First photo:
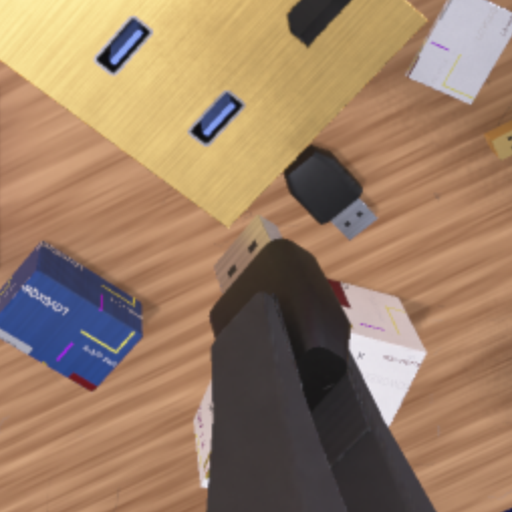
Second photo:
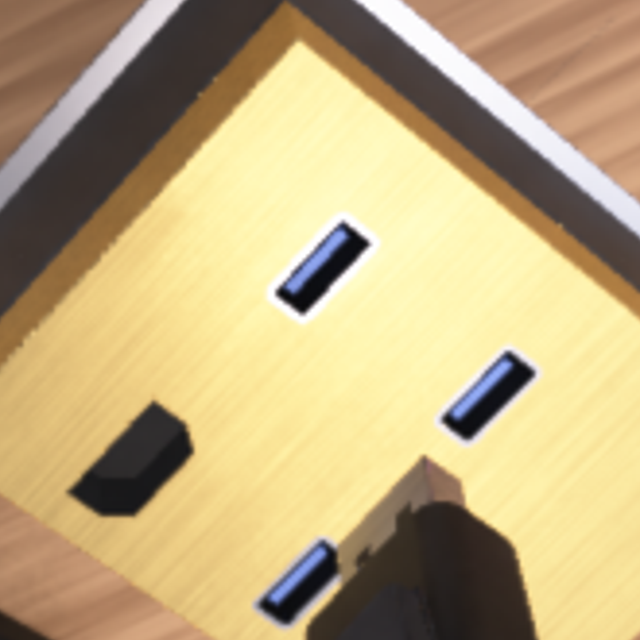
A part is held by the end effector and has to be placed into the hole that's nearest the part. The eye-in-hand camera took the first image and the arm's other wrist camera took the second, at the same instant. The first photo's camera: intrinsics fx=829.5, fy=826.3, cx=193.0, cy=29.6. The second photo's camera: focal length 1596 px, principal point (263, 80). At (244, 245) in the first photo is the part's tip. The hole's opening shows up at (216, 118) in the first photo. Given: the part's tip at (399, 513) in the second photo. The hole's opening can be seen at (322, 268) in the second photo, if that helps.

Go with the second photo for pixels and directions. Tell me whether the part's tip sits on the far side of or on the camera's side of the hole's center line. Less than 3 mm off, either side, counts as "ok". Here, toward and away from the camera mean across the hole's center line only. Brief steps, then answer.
The second photo: tip at (399, 513), hole at (322, 268)
The first photo: tip at (244, 245), hole at (216, 118)
Let g be the gap along the axis, d the offset away from the second photo's camera, and s the offset to the right in the second photo
s ≈ 1.0 mm
In the second photo it looks 22.4 mm out along the axis: 0.43 g + 0.9 d - 0.01 s = 22.4
In the first photo it looks 21.8 mm out along the axis: 0.41 g - 0.91 d = 21.8
Solving: g = 52.6 mm, d = -0.2 mm
=> ok
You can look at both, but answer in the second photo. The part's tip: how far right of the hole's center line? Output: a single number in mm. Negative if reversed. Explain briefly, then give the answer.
Tip at (399, 513), hole at (322, 268)
Gap along the axis ≈ 52.3 mm
Pushed straight in, it lands at (330, 265)
Its miss has a component of 8.3 px right
Scale that way ≈ 8.43 px/mm
Offset = 8.3 / 8.43 = 1.0 mm
=> +1.0
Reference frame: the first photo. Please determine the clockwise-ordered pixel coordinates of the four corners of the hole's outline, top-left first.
(226, 91), (243, 105), (206, 145), (189, 131)
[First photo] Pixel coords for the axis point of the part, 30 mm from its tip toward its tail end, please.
(295, 369)
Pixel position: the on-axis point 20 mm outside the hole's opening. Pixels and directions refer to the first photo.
(227, 157)
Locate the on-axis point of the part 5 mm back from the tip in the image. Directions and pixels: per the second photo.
(403, 545)
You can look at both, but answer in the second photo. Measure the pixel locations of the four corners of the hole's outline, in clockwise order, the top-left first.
(341, 216), (374, 243), (303, 318), (270, 293)
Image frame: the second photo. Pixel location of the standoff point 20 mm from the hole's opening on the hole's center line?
(343, 346)
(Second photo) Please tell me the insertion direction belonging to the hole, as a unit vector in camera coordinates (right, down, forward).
[-0.08, -0.31, 0.95]
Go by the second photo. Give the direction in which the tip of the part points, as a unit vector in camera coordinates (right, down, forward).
[0.01, -0.30, 0.96]
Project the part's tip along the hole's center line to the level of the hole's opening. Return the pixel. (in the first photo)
(212, 120)
